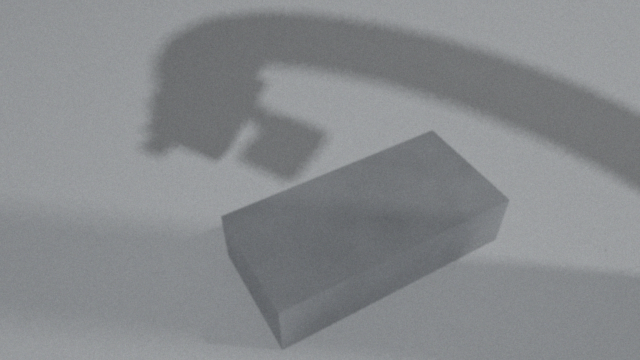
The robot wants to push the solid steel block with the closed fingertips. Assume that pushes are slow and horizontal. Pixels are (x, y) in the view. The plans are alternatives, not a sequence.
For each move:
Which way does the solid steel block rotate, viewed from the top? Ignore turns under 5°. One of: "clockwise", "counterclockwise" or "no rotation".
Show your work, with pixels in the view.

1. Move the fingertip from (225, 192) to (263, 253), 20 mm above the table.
Center of mass: (365, 228)
Looking along the push, its line passes 49 mm right of the center of mass.
Pushing on the right turns it counterclockwise.
Answer: counterclockwise

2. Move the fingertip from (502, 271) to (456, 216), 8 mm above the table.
Center of mass: (365, 228)
Looking along the push, its line passes 47 mm right of the center of mass.
Pushing on the right turns it counterclockwise.
Answer: counterclockwise
